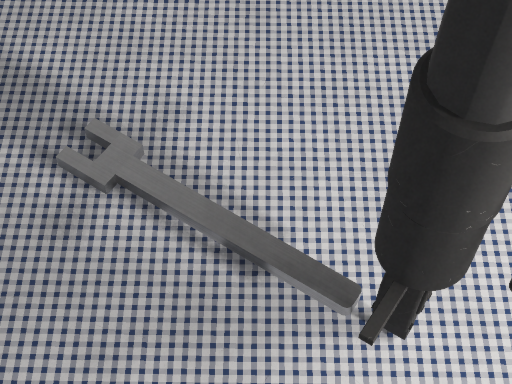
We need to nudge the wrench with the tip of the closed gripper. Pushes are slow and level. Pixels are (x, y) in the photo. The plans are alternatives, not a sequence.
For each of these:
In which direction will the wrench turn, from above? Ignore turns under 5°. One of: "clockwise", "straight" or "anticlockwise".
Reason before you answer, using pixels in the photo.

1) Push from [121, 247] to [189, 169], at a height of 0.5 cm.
Center of mass: [194, 209]
Looking along the push, its line passes 2.6 cm left of the center of mass.
Pushing on the left turns it clockwise.
Answer: clockwise

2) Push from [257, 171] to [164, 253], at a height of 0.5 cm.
Center of mass: [194, 209]
Looking along the push, its line passes 1.0 cm left of the center of mass.
Pushing on the left turns it clockwise.
Answer: clockwise

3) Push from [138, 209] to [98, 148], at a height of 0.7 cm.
Center of mass: [194, 209]
Looking along the push, its line passes 3.6 cm left of the center of mass.
Pushing on the left turns it clockwise.
Answer: clockwise

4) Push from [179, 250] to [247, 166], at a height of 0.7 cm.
Center of mass: [194, 209]
Looking along the push, its line passes 1.2 cm right of the center of mass.
Pushing on the right turns it counterclockwise.
Answer: anticlockwise

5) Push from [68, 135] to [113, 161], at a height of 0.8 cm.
Center of mass: [194, 209]
The line of the push goes through the center of mass.
That leaves almost no lever to turn it.
Answer: straight

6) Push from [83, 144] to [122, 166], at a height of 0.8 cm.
Center of mass: [194, 209]
The line of the push goes through the center of mass.
That leaves almost no lever to turn it.
Answer: straight
